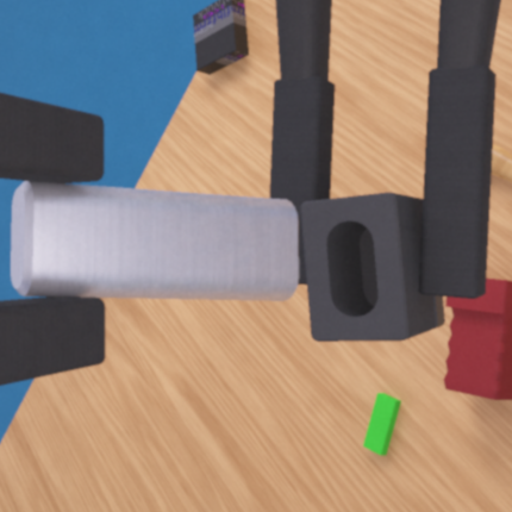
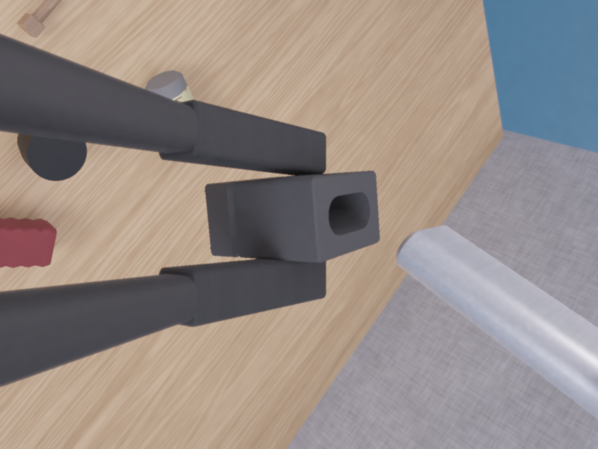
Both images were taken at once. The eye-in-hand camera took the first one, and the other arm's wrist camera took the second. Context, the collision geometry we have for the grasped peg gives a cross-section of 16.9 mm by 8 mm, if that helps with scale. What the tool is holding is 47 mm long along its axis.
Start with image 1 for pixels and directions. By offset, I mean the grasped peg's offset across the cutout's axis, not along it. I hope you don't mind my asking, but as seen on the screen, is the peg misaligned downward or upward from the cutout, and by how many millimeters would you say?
Upward, 3.7 mm

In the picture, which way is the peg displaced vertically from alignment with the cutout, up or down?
Up

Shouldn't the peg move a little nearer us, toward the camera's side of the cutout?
Yes

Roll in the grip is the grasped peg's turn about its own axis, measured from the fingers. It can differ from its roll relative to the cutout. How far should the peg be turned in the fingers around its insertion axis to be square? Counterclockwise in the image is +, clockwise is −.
-3°

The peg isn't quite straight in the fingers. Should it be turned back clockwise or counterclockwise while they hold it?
It should be turned back clockwise, 3 degrees.

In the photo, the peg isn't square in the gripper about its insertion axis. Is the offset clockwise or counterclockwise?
Counterclockwise

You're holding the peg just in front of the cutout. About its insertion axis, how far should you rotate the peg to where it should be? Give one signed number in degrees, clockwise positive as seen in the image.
-2°

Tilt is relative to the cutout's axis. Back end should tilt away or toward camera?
toward

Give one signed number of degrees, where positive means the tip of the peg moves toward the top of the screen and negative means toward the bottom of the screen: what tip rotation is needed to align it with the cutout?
4
